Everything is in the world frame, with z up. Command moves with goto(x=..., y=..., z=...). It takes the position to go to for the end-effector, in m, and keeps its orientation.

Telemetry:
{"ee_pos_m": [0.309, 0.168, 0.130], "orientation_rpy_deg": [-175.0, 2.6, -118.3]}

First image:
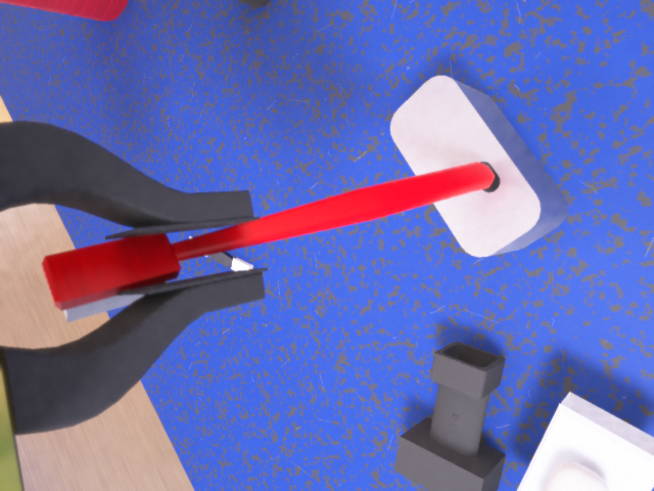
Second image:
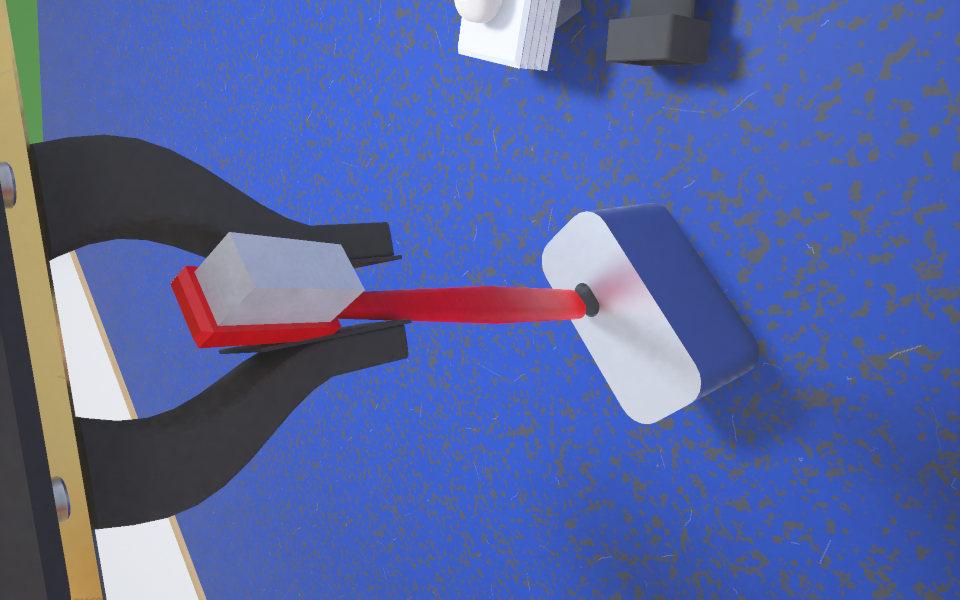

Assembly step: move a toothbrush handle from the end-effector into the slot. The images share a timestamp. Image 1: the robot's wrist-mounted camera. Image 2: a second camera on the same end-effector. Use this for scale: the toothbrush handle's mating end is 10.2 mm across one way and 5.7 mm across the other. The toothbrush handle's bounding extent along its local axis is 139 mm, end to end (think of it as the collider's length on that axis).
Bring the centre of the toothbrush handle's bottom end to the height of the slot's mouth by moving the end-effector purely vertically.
goto(x=0.309, y=0.168, z=0.128)
